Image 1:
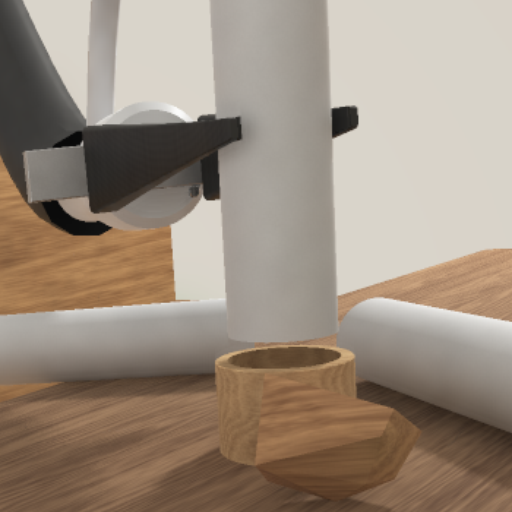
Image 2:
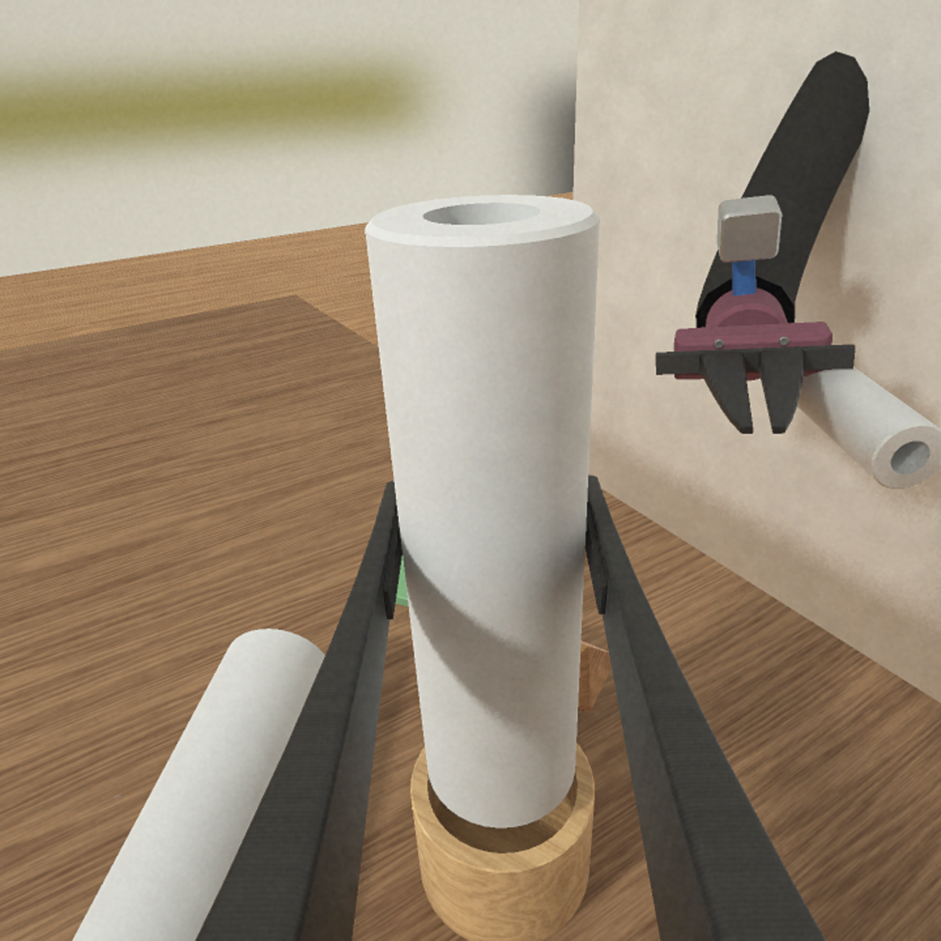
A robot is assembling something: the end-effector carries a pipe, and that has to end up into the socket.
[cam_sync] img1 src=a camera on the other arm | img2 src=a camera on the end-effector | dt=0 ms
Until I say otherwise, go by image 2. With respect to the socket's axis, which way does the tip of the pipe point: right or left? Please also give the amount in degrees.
0°

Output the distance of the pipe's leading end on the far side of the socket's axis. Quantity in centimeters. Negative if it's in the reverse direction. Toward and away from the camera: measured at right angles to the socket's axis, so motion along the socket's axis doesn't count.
0.00

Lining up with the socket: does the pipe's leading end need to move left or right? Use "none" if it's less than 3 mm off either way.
none
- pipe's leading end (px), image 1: x=282, y=333
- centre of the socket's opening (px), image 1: x=283, y=357
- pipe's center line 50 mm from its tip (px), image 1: x=275, y=183
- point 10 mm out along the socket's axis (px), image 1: x=281, y=328
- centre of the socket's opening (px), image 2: x=501, y=780
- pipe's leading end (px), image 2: x=500, y=757
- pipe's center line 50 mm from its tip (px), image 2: x=495, y=599
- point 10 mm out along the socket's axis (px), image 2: x=501, y=753
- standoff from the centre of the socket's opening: 0.84 cm
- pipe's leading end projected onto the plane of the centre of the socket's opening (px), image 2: x=501, y=780
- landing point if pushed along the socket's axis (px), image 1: x=283, y=357
